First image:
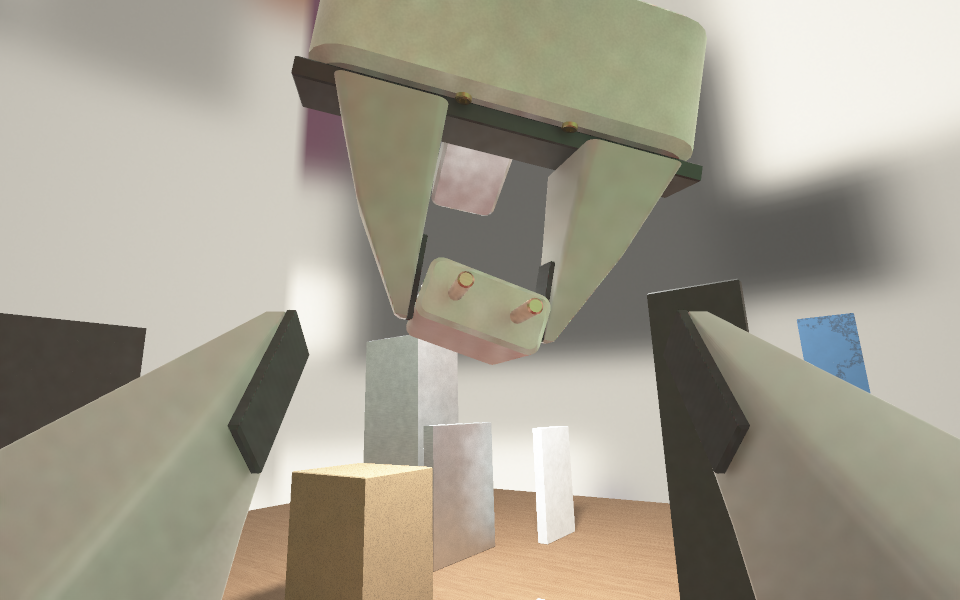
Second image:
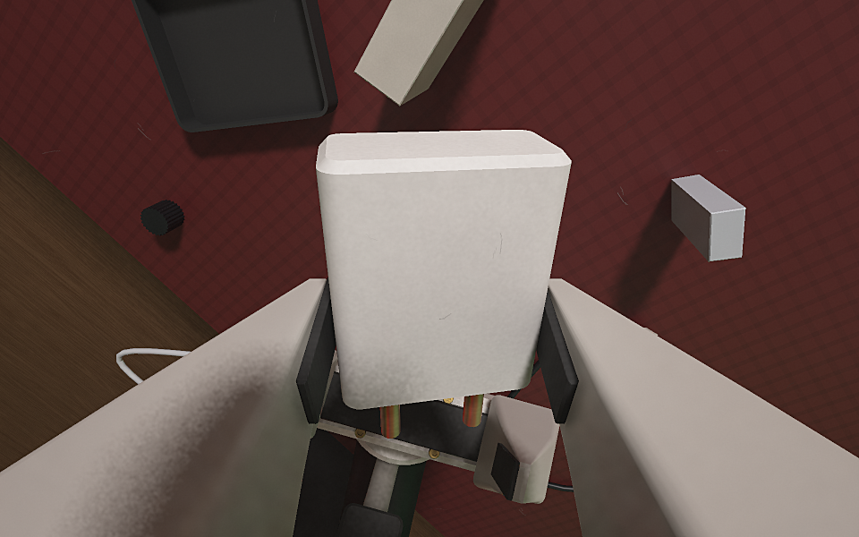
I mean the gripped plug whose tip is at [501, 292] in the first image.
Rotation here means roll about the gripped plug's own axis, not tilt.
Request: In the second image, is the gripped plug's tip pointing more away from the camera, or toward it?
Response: away
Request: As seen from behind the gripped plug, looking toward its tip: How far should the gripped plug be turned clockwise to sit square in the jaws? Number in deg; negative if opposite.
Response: +10.4
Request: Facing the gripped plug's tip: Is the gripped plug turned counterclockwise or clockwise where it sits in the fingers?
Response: clockwise
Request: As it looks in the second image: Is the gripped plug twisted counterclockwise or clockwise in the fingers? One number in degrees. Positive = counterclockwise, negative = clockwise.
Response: +10.4
